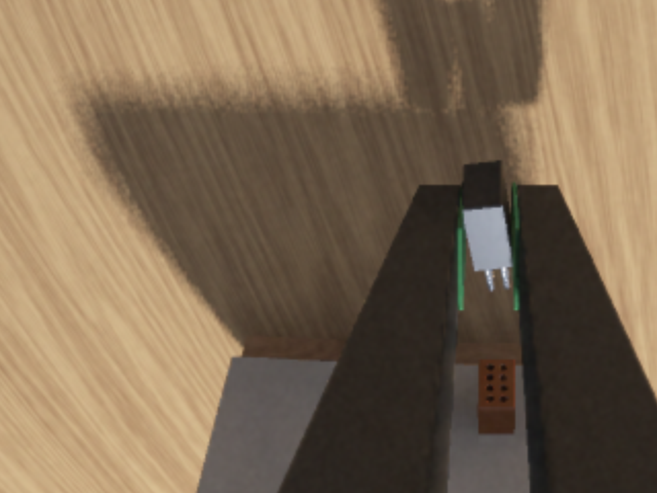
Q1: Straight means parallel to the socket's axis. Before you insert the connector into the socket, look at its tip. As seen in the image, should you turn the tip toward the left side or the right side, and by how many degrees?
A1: The left side, 8 degrees
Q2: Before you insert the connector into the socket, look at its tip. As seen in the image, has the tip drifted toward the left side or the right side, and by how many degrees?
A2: The right side, 8 degrees
